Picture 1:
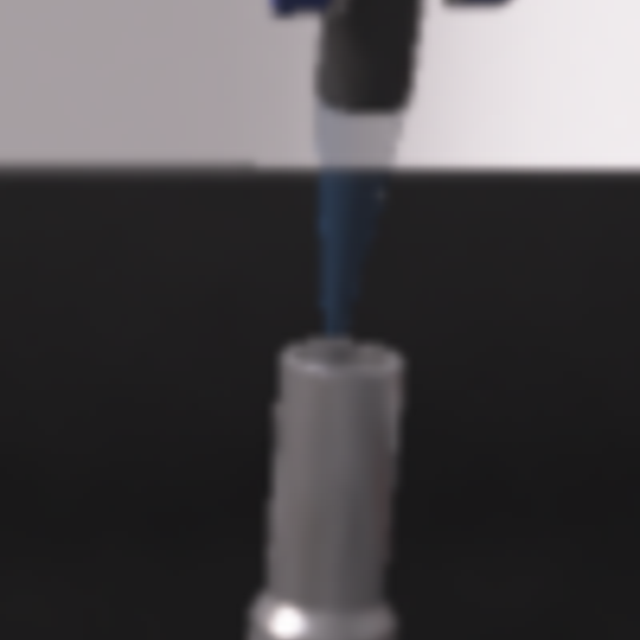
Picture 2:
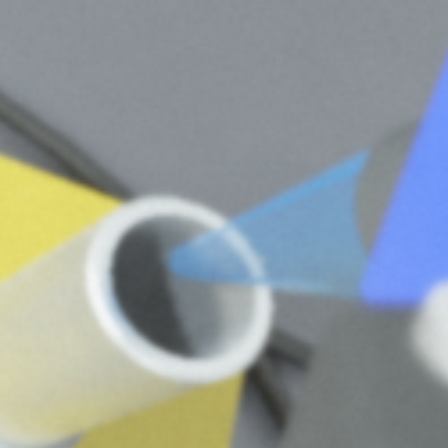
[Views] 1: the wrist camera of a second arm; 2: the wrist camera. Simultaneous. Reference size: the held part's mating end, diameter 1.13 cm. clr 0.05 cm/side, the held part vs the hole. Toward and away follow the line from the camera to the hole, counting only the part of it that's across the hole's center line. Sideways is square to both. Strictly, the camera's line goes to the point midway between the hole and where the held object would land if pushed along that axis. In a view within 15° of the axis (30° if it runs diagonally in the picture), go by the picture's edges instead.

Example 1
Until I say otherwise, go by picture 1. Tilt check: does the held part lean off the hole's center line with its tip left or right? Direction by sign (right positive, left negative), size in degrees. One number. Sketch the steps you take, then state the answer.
Tip at (334, 335)
30 mm back along its center line: (360, 112)
If it were straight, that would be at (352, 102)
The difference has a component of 9.6 px right
At about 8.1 px/mm, that's 9.6 / 8.1 = 1.2 mm
Its rear end leans asin(1.2 / 30) = 2° that way, so its tip points left
Final answer: -2

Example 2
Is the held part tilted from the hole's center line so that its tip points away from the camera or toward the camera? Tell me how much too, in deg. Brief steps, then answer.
If it were straight, the held part would be seen about 76° from end-on
It's seen about 66° from end-on
Its rear end leans 76 - 66 = 10° toward the camera, so its tip points away from the camera
Final answer: Away, 10 degrees

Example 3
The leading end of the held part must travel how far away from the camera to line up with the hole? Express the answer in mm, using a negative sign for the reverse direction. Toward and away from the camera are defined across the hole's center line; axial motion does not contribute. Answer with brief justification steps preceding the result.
Picture 1: tip at (334, 335), hole at (342, 356)
Picture 2: tip at (183, 262), hole at (182, 285)
Let g be the gap along the axis, d the offset away from picture 1's camera, and s the offset to the right in picture 1
s ≈ -1.3 mm
In picture 1 it looks 2.6 mm out along the axis: 0.97 g + 0.25 d = 2.6
In picture 2 it looks -1.5 mm across the axis (down is positive): -0.76 d + 0.65 s = -1.5
Solving: g = 2.5 mm, d = 0.9 mm
Final answer: -0.9

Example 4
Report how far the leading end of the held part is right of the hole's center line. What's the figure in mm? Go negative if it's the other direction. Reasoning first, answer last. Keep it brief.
Tip at (334, 335), hole at (342, 356)
Gap along the axis ≈ 2.5 mm
Pushed straight in, it lands at (333, 354)
Its miss has a component of 9.8 px left
Scale that way ≈ 7.78 px/mm
Offset = 9.8 / 7.78 = 1.3 mm
Final answer: -1.3
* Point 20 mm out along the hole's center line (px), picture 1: (354, 202)
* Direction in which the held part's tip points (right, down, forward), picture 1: [-0.06, 0.87, 0.50]
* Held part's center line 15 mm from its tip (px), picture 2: (290, 244)
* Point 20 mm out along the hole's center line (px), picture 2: (323, 216)
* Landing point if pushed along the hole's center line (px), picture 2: (168, 270)

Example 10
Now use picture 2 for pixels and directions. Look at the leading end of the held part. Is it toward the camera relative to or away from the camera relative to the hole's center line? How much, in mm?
Toward, 0.3 mm
